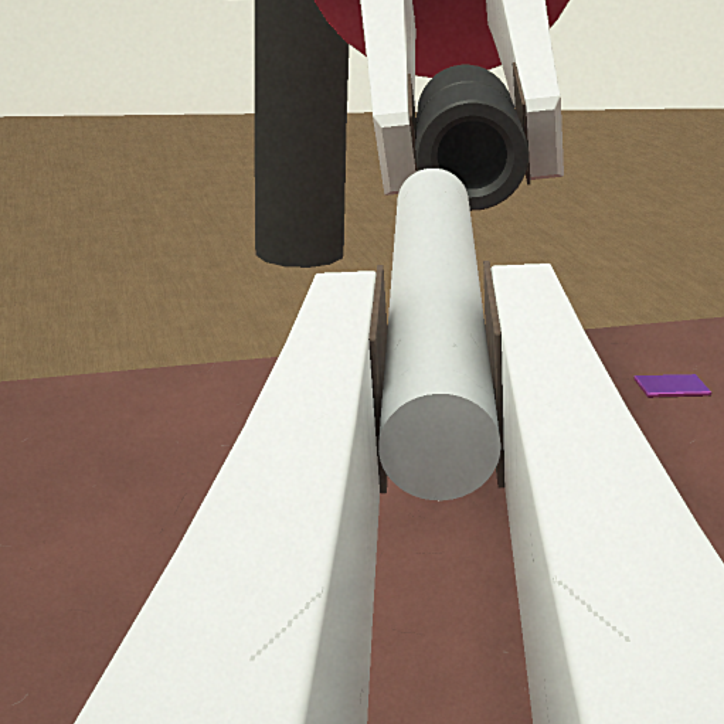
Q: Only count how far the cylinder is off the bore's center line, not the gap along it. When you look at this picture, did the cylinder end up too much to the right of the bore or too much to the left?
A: left

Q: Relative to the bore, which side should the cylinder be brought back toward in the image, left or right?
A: Right
